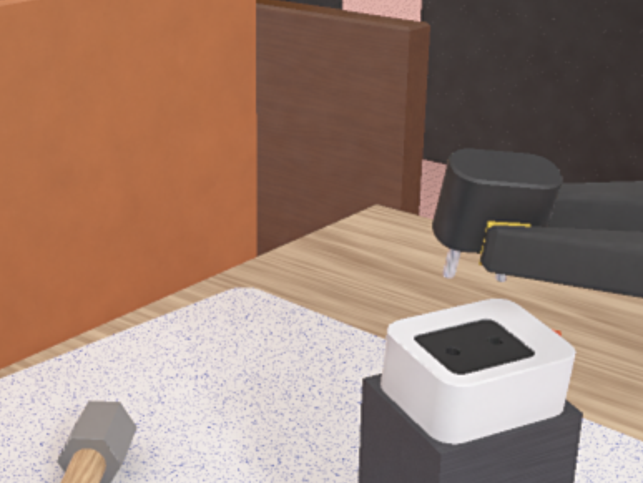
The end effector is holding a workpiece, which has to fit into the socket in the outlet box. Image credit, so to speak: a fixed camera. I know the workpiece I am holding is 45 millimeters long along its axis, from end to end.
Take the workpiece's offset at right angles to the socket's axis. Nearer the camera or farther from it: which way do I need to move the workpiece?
Farther from it.
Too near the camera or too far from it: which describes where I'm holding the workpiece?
Too near the camera.
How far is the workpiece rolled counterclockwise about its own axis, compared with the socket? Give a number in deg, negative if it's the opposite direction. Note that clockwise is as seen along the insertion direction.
-23
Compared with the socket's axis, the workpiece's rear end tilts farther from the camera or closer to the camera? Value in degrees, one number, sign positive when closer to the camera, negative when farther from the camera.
5
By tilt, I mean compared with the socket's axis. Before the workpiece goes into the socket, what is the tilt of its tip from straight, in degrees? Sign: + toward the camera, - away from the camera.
-5°
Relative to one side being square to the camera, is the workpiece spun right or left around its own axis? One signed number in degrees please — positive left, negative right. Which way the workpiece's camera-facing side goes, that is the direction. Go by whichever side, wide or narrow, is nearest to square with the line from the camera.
-20
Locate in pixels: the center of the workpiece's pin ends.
[474, 277]
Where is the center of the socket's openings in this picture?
[474, 345]
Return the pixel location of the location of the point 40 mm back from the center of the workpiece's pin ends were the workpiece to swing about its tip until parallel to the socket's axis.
[491, 173]
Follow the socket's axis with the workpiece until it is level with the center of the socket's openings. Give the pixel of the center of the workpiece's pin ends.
[462, 347]
